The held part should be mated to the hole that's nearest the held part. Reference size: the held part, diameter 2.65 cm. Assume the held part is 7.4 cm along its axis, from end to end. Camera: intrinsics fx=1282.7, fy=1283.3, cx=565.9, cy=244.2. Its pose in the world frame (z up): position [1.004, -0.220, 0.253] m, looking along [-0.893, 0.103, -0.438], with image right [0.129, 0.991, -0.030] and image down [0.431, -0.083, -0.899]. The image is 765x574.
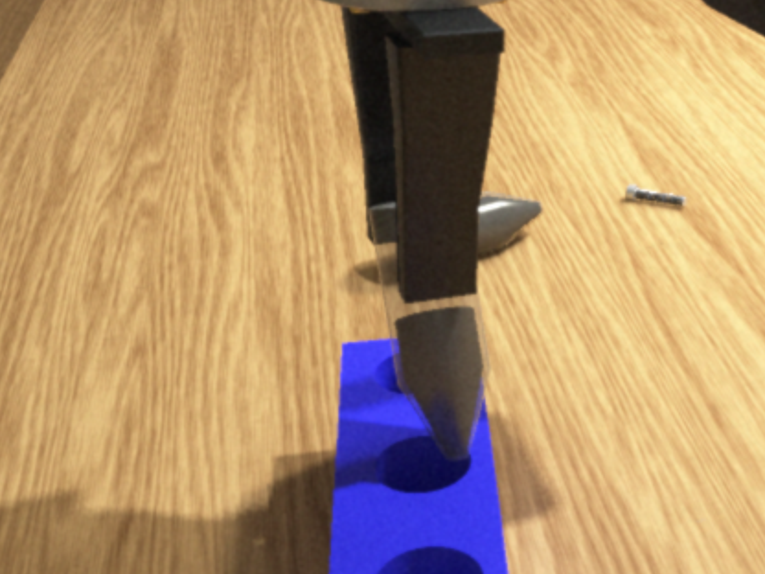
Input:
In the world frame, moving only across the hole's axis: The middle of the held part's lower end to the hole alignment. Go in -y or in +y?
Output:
-y
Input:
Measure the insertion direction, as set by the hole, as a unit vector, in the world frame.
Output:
[0.00, 0.00, -1.00]
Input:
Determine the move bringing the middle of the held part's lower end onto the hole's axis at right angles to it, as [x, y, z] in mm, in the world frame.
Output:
[-0.5, -10.0, 0.0]
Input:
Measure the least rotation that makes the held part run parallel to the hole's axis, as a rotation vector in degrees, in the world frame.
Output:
[-5, 20, 0]
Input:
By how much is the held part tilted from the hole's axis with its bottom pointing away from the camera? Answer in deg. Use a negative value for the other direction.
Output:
-20
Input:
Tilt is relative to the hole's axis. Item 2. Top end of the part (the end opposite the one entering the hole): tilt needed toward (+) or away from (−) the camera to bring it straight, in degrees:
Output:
20°
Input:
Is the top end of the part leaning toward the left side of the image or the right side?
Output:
Left side
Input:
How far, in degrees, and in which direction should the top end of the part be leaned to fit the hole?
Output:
4° to the right
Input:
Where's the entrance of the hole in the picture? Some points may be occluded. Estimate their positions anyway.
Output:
(422, 463)
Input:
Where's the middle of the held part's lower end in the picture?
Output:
(457, 457)
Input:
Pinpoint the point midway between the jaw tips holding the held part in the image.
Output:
(419, 263)
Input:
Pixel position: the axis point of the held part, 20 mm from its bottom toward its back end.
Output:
(446, 388)
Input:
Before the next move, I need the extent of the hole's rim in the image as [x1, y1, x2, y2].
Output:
[373, 435, 471, 493]
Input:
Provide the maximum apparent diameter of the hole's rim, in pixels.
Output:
98
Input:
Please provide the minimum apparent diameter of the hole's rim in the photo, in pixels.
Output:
57
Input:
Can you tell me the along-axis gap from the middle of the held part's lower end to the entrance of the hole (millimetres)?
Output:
1
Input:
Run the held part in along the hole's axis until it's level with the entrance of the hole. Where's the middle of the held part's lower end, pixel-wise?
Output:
(458, 461)
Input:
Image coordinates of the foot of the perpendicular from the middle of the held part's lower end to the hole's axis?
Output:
(422, 459)
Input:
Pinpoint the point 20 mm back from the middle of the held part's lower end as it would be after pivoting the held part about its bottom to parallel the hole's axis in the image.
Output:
(452, 397)
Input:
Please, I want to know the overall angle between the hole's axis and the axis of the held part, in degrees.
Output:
21
